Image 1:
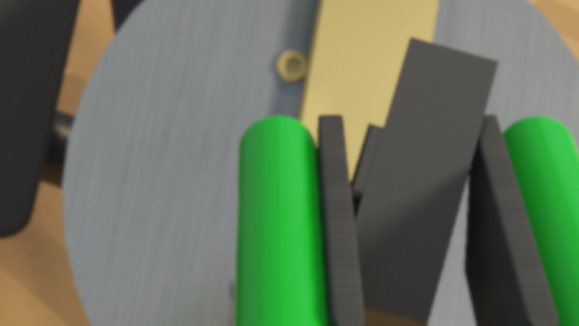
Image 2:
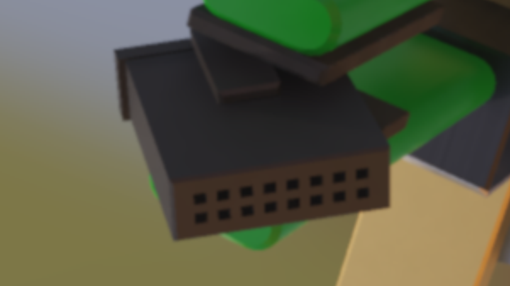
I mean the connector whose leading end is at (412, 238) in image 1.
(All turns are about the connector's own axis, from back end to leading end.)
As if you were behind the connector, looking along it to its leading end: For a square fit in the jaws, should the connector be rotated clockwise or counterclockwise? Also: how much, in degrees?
counterclockwise, 18.0°
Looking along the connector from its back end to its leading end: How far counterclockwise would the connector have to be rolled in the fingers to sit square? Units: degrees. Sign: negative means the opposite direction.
+18.0
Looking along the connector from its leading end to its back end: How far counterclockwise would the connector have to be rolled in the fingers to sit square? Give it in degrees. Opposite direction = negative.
-18.0
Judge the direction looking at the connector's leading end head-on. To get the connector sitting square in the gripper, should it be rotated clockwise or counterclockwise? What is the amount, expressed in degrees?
clockwise, 18.0°
